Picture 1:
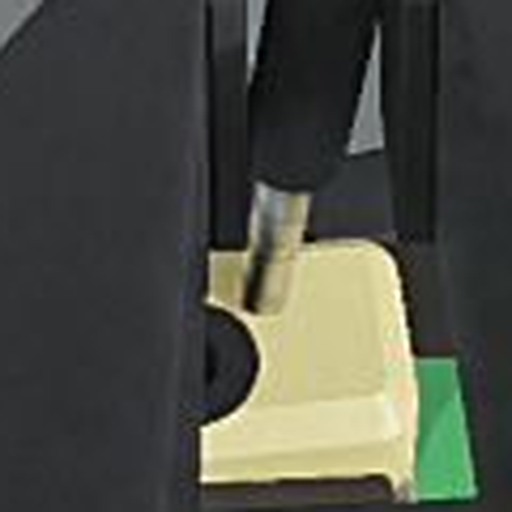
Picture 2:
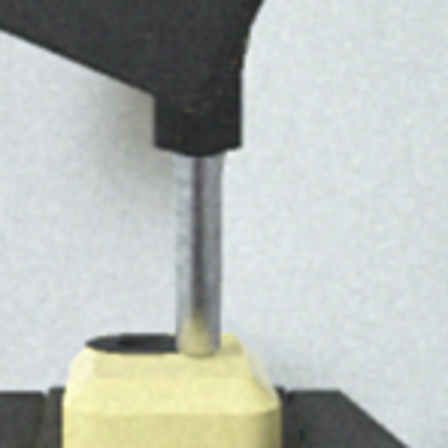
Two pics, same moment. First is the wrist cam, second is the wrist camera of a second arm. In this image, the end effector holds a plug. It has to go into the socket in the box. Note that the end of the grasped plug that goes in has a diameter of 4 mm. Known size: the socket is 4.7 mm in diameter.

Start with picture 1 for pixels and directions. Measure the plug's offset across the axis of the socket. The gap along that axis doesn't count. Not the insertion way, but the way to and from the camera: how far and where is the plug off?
5 mm too far from the camera
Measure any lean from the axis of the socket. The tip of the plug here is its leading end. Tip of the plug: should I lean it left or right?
Right.
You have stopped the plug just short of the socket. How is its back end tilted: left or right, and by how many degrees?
Right, 8°
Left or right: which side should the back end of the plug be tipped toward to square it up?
Left
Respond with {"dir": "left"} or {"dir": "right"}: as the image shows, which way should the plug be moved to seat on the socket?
{"dir": "left"}
